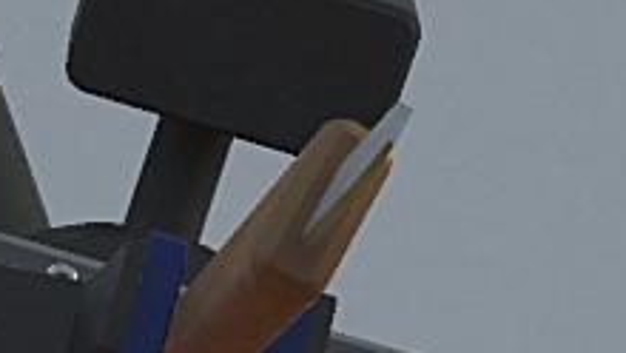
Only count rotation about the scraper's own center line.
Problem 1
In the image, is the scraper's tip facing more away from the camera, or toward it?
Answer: toward
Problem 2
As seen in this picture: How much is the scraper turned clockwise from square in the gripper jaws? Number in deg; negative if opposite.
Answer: 14
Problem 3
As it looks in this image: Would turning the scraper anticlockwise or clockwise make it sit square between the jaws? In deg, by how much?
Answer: 14° anticlockwise
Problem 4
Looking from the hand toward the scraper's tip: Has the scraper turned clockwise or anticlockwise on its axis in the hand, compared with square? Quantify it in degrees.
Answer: 14° anticlockwise
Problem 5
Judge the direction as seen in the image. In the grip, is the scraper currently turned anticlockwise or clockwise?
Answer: clockwise
